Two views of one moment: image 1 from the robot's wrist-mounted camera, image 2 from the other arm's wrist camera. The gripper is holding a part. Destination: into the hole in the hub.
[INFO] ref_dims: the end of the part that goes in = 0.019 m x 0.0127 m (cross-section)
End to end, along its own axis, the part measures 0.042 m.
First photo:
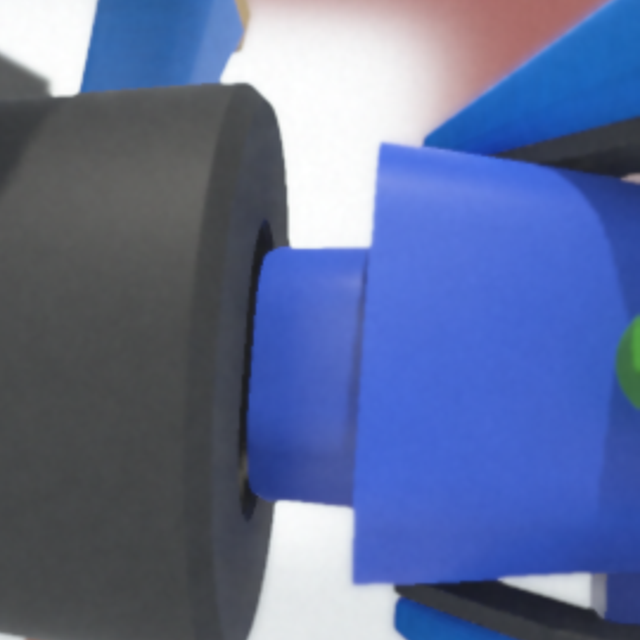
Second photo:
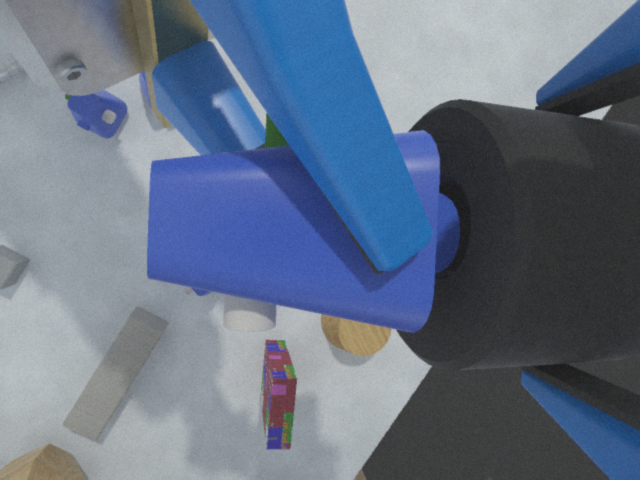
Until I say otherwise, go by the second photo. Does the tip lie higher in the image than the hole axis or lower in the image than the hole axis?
lower
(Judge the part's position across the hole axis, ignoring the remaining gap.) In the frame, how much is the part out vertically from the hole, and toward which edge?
1.0 mm, toward the bottom edge
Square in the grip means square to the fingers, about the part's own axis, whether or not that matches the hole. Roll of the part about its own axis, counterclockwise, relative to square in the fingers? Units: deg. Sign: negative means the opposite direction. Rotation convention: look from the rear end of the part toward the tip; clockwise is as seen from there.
-8
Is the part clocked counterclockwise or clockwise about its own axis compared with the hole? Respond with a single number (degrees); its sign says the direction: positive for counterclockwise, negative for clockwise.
0
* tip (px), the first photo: (262, 372)
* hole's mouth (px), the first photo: (258, 370)
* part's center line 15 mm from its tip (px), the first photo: (494, 383)
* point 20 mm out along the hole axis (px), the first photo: (580, 385)
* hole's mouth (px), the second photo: (428, 227)
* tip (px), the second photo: (427, 233)
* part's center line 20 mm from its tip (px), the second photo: (310, 227)
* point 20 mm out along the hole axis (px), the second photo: (312, 221)
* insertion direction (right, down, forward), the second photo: [0.96, 0.03, 0.29]
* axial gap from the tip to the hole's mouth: 0.2 mm
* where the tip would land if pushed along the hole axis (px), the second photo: (428, 233)
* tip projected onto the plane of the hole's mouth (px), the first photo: (259, 372)
